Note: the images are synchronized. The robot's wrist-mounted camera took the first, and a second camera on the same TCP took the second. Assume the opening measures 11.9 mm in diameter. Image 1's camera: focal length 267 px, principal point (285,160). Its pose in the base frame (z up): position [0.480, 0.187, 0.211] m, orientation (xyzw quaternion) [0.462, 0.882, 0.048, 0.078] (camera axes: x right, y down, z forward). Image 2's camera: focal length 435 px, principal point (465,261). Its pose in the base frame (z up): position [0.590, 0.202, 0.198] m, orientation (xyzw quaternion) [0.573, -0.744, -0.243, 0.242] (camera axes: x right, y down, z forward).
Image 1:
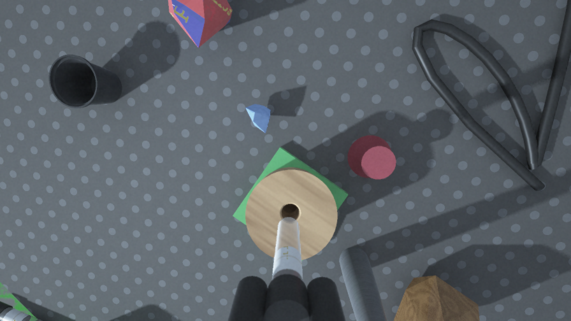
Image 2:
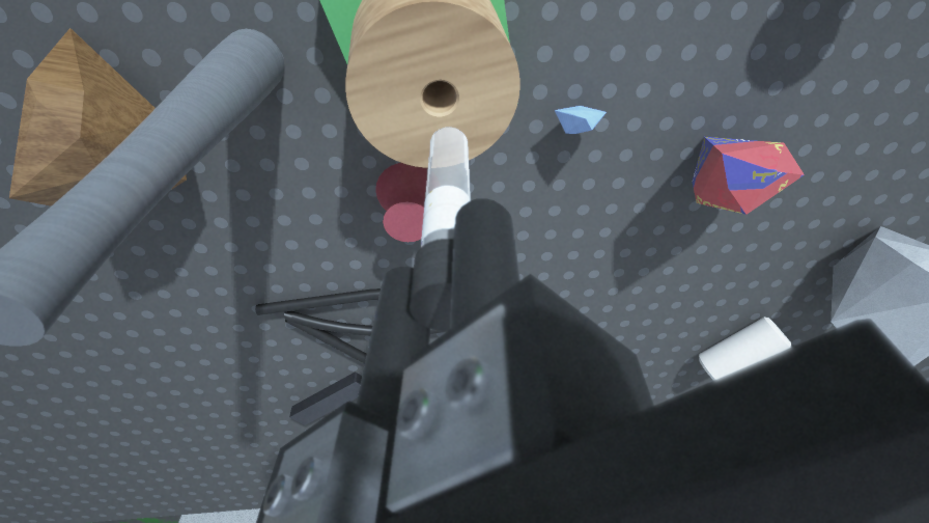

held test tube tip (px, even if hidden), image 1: (288,226)
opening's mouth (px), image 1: (290,213)
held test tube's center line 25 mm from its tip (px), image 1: (288,249)
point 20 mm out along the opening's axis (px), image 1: (291,220)
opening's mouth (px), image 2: (439,98)
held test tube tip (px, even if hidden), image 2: (449,143)
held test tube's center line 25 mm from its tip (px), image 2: (448,189)
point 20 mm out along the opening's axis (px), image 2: (444,130)
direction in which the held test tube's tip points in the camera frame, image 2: [-0.02, -0.67, 0.74]
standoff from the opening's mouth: 29 mm
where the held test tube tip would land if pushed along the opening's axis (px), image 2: (441,94)
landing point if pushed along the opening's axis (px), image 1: (288,214)
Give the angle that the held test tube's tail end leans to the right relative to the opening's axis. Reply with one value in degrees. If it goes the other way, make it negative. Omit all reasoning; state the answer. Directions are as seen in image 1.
-1
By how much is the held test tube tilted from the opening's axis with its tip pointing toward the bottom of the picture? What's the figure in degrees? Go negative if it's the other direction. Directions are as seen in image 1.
-9
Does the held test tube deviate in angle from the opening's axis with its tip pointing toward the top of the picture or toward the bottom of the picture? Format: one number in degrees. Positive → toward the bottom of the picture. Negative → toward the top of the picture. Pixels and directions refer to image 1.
-9
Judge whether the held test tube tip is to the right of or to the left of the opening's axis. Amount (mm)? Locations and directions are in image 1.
1 mm left
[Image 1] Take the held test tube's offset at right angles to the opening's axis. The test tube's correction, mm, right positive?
1 mm
